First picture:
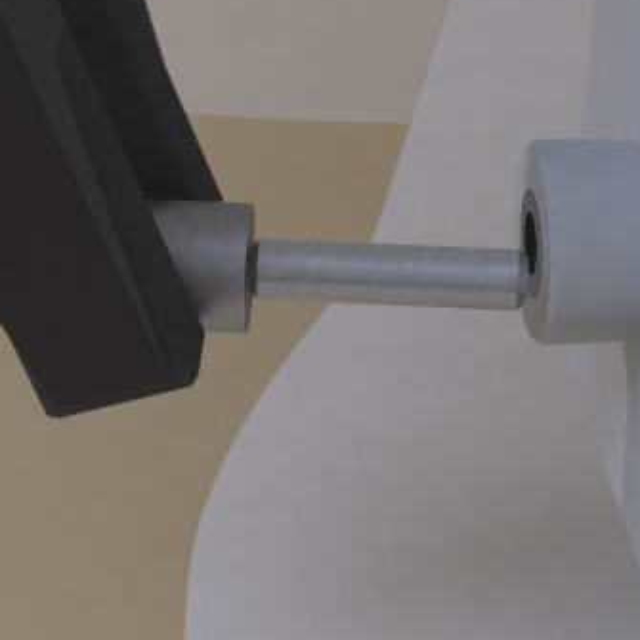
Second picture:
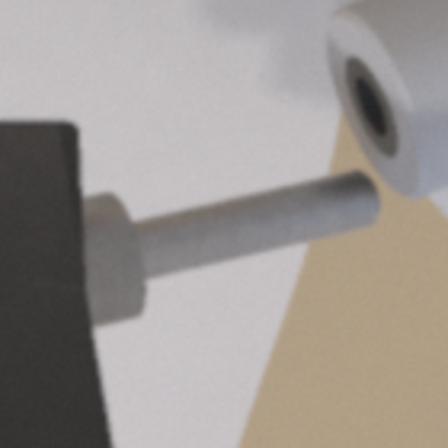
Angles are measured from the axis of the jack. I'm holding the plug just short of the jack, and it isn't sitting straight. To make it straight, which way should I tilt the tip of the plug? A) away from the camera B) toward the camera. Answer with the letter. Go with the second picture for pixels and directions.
B
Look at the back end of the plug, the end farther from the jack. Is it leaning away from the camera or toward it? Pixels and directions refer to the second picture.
Toward it
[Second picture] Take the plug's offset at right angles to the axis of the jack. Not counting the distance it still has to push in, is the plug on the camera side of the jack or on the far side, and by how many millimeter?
On the far side, 3 mm.
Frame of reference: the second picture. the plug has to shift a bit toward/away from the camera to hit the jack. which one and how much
toward, 3 mm
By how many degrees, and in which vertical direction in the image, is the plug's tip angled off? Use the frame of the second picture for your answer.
10° down
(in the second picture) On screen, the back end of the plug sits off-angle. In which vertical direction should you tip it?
Down
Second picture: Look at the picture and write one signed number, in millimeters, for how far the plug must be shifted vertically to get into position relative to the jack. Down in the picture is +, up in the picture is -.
-5 mm
